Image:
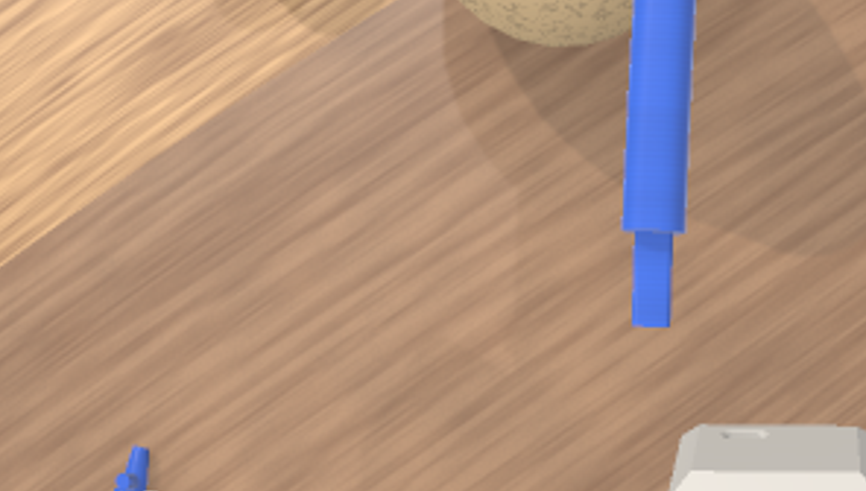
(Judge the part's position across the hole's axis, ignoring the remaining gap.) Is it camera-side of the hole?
No.
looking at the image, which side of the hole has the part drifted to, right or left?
left
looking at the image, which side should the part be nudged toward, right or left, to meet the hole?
right
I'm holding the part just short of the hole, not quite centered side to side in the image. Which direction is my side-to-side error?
Leftward.
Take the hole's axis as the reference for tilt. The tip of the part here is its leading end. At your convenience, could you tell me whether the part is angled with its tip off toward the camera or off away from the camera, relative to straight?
Toward
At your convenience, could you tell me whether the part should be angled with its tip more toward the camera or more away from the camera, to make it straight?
Away
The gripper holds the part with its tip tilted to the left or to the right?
The tip is tilted to the left.
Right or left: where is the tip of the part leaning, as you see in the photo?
left
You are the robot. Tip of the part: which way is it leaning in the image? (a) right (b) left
b
